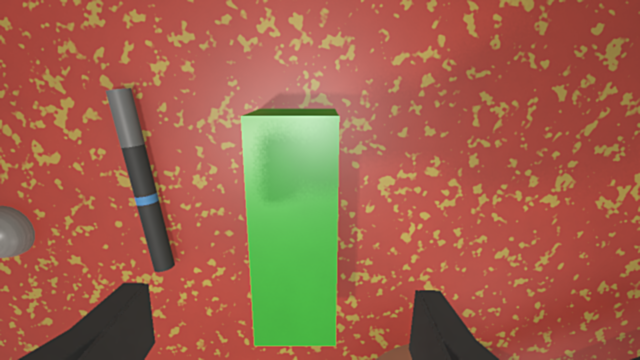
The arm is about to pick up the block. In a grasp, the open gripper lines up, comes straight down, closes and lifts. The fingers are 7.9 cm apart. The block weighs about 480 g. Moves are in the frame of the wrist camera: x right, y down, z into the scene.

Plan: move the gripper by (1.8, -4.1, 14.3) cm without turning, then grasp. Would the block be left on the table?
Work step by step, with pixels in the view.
Open fingertips: (273, 179) and (384, 182)
Their height above the table: 2.1 cm
Way in: a finger hits the block at (263, 214).
Answer: Yes

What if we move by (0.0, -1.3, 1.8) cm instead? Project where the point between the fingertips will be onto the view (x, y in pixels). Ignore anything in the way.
(287, 260)

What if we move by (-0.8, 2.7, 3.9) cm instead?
(272, 345)

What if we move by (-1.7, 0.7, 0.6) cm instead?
(232, 330)

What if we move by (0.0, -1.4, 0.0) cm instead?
(282, 271)

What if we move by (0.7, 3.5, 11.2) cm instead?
(312, 303)

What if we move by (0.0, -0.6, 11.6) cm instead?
(301, 236)

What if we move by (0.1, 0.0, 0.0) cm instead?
(283, 316)
